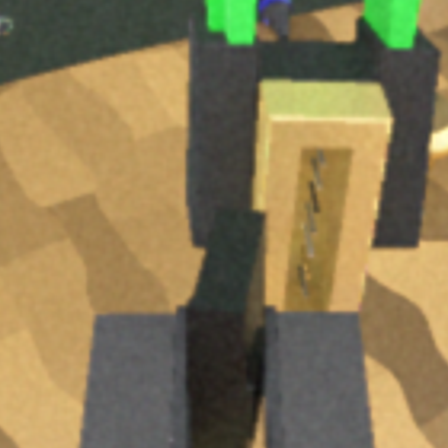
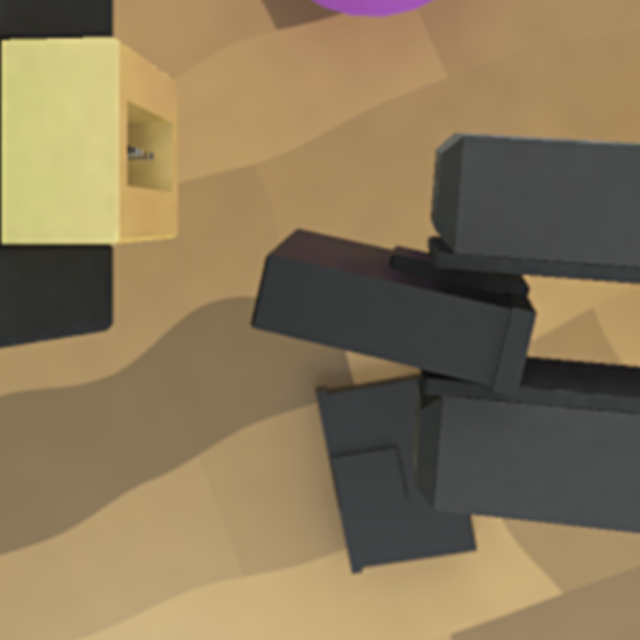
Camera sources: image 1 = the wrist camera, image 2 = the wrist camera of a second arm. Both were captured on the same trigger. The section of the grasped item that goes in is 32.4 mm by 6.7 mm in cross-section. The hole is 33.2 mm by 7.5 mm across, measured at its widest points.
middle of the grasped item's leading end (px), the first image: [242, 301]
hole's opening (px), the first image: [315, 239]
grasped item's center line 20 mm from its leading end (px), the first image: [221, 397]
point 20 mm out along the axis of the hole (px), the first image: [334, 329]
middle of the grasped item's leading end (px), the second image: [274, 272]
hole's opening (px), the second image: [152, 151]
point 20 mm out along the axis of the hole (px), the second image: [363, 148]
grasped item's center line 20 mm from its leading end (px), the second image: [485, 321]
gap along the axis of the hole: 11.6 mm
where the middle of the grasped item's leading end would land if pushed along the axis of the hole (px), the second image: [154, 271]
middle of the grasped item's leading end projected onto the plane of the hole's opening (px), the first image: [236, 250]

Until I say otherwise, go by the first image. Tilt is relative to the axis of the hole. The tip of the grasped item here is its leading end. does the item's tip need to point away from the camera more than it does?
no

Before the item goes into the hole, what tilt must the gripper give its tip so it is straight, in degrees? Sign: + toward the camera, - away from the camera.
+4°

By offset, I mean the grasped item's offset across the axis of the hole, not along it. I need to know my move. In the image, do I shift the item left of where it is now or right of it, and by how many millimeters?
Right of it, 12.0 mm

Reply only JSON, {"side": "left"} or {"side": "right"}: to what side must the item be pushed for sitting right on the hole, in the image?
{"side": "right"}

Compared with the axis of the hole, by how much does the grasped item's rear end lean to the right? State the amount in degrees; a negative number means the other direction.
-12

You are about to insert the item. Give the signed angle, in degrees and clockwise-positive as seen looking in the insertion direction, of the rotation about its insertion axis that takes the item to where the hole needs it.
+4°

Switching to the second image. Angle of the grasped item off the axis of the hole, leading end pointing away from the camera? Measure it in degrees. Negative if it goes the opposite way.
+1

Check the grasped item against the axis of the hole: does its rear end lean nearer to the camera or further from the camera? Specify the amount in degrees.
nearer, 1 degree
